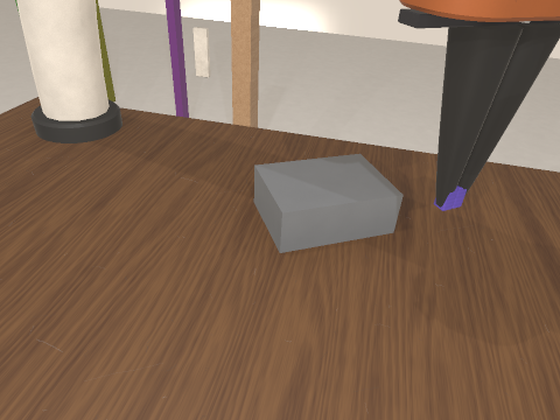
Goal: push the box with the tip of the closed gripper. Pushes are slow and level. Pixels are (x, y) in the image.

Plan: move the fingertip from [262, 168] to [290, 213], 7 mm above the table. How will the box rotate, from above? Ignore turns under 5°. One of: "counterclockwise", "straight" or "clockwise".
counterclockwise
